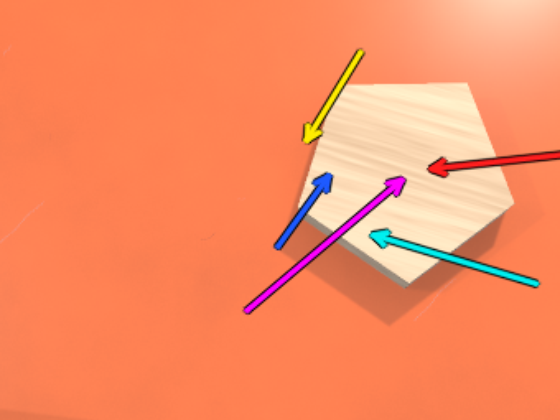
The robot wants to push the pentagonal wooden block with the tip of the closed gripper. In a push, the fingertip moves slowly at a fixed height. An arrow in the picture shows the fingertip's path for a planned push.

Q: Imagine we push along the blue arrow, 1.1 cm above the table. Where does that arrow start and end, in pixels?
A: From (277, 246) to (328, 176)

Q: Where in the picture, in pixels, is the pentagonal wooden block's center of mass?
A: (402, 176)

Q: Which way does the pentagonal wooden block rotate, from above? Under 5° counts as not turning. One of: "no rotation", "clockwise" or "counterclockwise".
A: clockwise
